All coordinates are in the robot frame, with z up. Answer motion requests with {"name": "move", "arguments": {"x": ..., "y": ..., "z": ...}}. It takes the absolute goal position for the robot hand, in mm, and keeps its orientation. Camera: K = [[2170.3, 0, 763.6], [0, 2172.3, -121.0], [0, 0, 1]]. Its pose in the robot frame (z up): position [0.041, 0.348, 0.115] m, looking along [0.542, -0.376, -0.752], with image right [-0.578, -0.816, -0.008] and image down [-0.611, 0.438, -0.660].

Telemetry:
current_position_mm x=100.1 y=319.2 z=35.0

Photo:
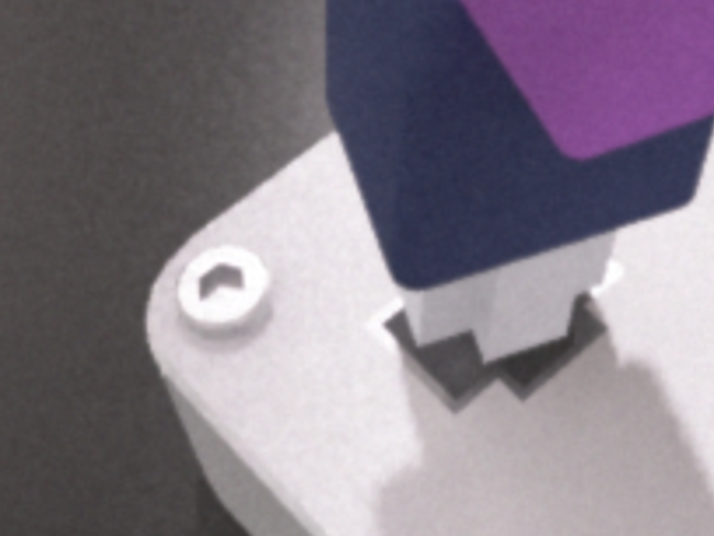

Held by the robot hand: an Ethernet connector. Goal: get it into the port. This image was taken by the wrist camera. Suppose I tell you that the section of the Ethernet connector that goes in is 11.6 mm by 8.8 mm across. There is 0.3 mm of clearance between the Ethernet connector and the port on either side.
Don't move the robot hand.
{"name": "move", "arguments": {"x": 100.1, "y": 319.2, "z": 35.0}}

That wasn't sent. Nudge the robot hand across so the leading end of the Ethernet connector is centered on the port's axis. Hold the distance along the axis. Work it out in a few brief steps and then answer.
Now at x=100.1 y=319.2 z=35.0
Move by x=0.0 y=0.3 z=0.0
x: 100.1 + 0.0 = 100.1
y: 319.2 + 0.3 = 319.5
z: 35.0 + 0.0 = 35.0
Final answer: {"name": "move", "arguments": {"x": 100.1, "y": 319.5, "z": 35.0}}
